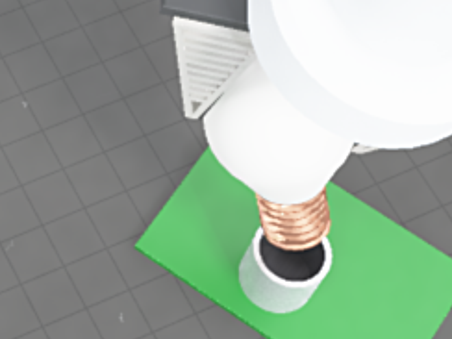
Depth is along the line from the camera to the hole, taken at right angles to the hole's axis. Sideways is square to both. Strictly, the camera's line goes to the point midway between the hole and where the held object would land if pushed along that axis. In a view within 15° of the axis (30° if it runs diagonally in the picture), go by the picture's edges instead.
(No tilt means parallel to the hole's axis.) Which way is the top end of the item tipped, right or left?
It's tipped left.

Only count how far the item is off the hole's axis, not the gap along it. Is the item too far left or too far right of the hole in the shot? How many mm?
Left, 3.6 mm

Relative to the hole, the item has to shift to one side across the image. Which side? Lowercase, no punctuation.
right

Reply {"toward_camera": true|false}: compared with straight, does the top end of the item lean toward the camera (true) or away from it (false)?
{"toward_camera": false}

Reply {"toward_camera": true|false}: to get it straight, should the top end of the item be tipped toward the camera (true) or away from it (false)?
{"toward_camera": true}
